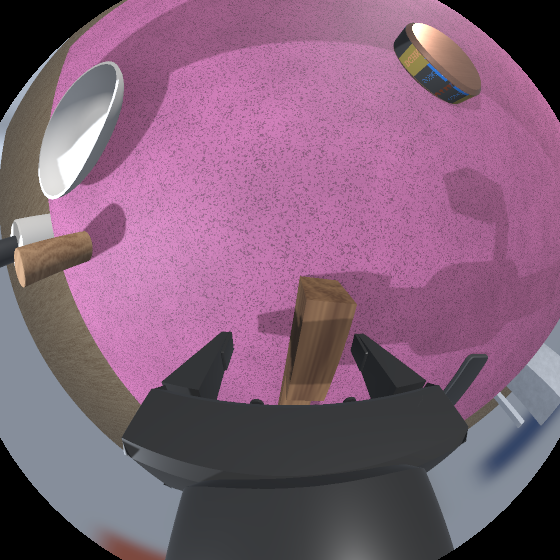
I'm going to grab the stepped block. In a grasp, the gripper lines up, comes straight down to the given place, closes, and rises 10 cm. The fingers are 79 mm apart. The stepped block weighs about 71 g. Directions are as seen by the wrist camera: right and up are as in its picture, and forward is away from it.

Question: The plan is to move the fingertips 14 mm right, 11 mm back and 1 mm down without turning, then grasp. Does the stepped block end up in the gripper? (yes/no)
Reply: yes

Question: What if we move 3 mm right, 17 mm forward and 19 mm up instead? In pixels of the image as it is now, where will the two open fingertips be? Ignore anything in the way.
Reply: [241, 309] and [349, 311]
